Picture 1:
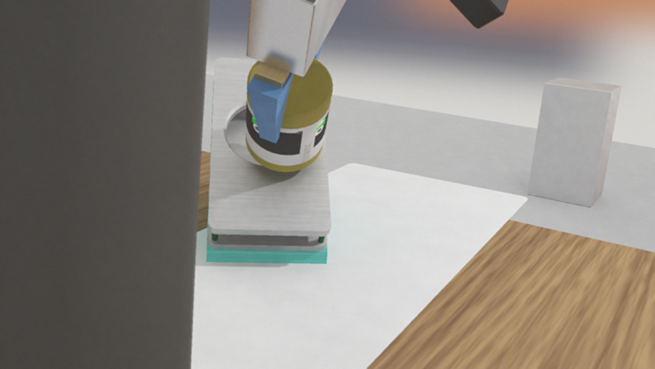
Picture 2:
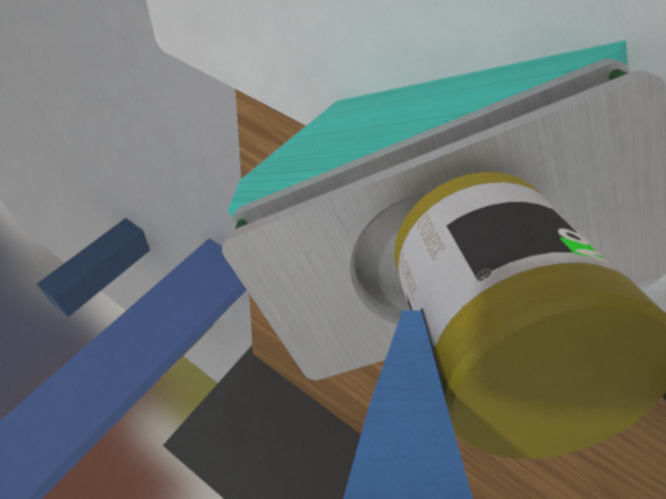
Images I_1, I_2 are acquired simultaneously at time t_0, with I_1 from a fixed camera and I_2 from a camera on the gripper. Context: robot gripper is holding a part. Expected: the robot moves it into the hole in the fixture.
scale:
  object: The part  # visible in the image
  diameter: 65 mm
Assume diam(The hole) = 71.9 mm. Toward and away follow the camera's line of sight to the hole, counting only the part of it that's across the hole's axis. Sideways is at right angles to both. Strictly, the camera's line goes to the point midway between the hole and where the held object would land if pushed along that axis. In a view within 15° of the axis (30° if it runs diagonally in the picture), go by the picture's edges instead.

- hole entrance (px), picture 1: (267, 130)
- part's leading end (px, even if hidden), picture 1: (284, 140)
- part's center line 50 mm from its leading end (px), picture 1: (288, 104)
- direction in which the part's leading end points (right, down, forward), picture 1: [-0.11, 0.52, 0.85]
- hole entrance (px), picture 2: (433, 266)
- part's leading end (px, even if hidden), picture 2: (470, 242)
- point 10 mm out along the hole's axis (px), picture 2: (437, 279)
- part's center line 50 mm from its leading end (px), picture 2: (521, 324)
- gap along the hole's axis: 10 mm
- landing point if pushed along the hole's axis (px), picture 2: (464, 230)
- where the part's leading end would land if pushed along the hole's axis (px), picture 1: (283, 148)
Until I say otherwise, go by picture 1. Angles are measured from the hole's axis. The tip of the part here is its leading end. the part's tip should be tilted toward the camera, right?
yes
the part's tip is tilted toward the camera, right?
no
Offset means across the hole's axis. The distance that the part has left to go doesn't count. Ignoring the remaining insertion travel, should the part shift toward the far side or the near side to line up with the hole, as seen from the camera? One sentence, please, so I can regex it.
It should shift toward the far side.
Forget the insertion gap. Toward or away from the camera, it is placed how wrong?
Too much toward the camera
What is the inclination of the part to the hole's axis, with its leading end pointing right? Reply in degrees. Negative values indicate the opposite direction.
1
